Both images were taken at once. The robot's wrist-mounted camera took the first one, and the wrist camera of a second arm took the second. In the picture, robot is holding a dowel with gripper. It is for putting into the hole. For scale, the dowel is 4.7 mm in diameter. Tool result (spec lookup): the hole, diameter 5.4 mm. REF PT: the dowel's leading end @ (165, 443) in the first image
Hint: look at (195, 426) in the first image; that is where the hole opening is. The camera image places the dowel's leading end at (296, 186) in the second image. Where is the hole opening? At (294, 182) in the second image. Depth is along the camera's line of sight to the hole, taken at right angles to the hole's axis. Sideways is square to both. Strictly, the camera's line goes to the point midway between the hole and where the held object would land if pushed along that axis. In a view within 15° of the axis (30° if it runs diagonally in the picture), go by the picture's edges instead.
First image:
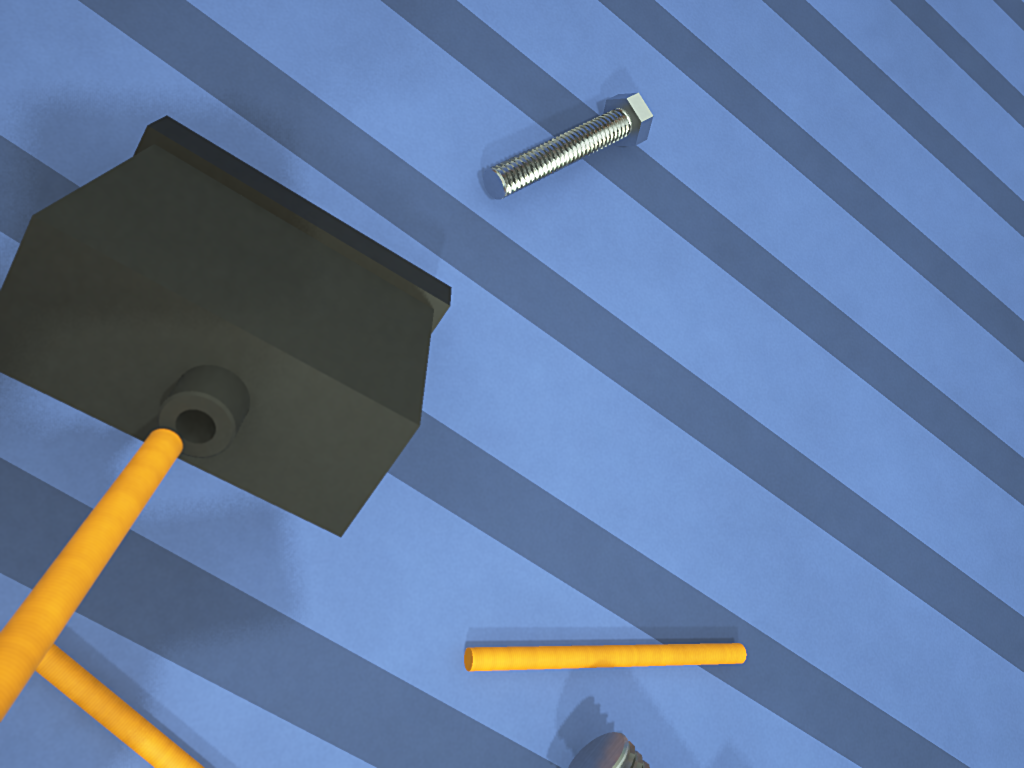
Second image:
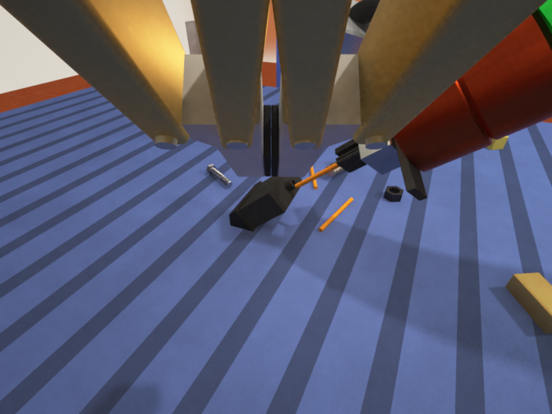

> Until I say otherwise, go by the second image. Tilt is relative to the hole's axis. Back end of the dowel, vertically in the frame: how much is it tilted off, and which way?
2°, down
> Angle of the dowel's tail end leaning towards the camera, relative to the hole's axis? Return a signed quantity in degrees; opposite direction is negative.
1
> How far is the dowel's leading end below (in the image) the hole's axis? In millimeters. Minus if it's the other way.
4
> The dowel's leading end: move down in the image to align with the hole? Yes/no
No
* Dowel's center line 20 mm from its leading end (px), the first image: (101, 533)
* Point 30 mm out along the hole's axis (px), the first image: (110, 568)
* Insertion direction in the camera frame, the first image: [-0.04, -0.45, 0.89]
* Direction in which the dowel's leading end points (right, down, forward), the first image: [0.00, -0.45, 0.89]
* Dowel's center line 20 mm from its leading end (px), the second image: (312, 178)
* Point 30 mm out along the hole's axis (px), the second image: (317, 169)
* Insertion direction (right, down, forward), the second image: [-0.68, 0.37, 0.63]
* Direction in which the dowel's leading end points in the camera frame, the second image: [-0.68, 0.34, 0.65]
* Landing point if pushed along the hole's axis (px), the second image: (295, 186)
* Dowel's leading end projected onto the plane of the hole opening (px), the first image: (168, 439)
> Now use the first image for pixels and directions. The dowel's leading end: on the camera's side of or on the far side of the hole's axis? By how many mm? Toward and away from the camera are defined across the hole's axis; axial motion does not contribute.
4 mm to the far side
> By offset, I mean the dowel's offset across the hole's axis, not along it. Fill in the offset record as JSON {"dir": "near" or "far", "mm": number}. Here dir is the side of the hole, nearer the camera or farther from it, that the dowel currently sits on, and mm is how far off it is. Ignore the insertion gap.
{"dir": "far", "mm": 4}
